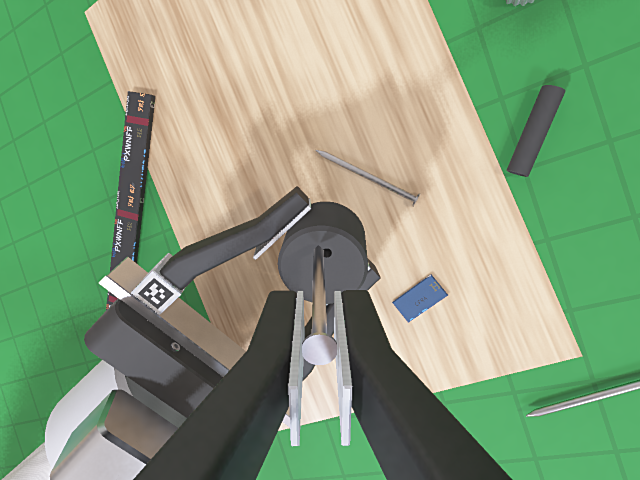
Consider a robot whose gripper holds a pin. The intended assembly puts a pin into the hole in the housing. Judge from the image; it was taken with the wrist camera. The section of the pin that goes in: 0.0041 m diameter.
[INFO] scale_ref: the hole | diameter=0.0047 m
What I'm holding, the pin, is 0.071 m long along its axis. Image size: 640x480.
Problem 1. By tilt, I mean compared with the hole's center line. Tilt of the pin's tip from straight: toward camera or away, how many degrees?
Away, 6.2°

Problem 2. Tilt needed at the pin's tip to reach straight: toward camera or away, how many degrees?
Toward, 6.2°

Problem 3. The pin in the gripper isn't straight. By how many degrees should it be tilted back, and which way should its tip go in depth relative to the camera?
6.2°, tip toward the camera

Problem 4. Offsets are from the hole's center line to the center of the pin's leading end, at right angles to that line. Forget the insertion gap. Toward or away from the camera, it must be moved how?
Away from the camera

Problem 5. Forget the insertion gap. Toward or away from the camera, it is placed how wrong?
Too much toward the camera

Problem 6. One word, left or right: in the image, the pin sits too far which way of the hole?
left

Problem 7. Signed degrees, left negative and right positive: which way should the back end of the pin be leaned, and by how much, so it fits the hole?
-3.6°
